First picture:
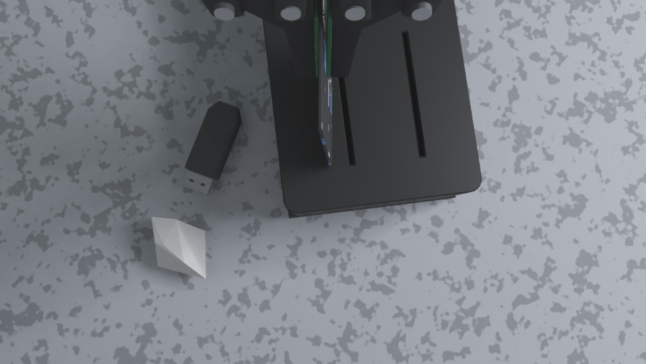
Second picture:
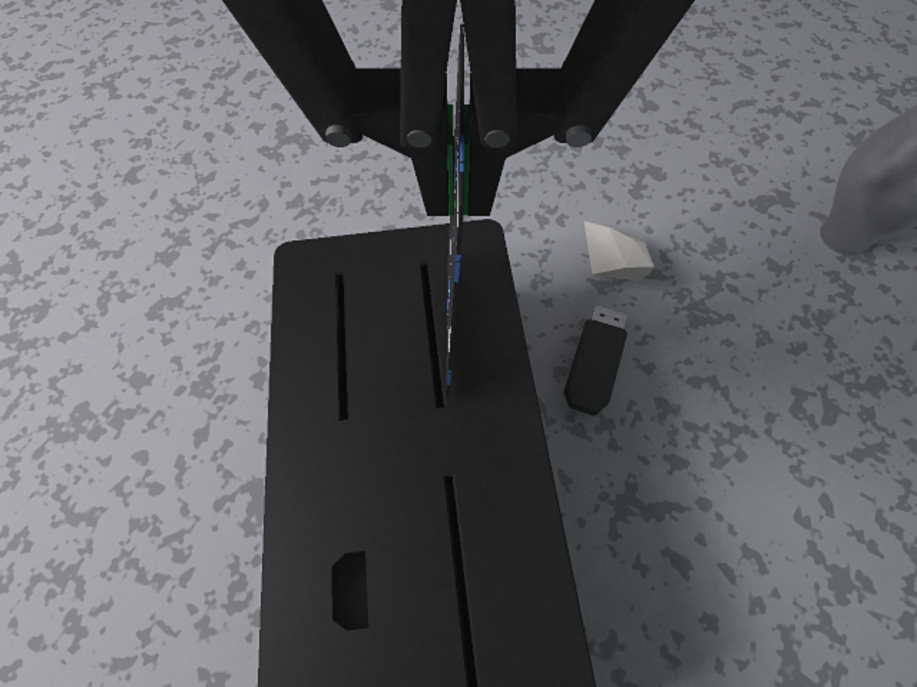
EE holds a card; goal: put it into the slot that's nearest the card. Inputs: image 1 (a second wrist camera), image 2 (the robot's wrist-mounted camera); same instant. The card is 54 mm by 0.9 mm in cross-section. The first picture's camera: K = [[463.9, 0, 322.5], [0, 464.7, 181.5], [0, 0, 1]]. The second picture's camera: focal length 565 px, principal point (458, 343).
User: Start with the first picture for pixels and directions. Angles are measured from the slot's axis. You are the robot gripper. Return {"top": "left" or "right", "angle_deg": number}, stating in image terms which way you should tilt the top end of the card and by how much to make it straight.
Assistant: {"top": "right", "angle_deg": 4}

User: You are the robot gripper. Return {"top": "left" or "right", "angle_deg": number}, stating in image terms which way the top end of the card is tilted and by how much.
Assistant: {"top": "left", "angle_deg": 4}

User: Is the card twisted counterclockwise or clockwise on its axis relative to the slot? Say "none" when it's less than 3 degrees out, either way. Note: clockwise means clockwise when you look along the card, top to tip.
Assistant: Clockwise

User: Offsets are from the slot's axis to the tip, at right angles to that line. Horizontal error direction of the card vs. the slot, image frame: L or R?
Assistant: L

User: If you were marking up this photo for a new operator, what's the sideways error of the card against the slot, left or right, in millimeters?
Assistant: Left, 5.1 mm

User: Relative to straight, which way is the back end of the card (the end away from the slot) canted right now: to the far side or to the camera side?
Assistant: Camera side

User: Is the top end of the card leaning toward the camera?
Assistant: Yes

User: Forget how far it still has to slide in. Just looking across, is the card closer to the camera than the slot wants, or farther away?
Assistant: closer

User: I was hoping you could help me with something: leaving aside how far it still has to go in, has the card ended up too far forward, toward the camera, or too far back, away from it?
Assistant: forward

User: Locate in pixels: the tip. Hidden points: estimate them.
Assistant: (330, 104)

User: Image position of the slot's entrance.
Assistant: (343, 101)

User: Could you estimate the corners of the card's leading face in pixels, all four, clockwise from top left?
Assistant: (329, 45), (332, 45), (331, 164), (329, 164)

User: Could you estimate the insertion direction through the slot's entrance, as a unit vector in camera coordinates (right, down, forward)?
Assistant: [-0.02, 0.09, 1.00]

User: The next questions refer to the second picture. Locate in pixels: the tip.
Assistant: (448, 322)

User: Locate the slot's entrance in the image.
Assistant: (432, 330)

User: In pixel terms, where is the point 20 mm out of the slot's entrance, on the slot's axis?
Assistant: (427, 298)

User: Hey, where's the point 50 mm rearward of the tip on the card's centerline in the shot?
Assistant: (454, 222)

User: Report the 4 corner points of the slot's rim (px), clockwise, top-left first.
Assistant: (421, 265), (427, 264), (443, 404), (437, 405)

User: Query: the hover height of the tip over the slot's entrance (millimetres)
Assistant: 1.7 mm

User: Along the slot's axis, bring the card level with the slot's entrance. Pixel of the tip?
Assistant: (448, 325)

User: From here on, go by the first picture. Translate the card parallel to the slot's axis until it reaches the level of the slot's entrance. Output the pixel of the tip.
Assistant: (330, 105)

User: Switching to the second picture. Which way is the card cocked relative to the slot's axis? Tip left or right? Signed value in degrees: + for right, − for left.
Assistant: -4
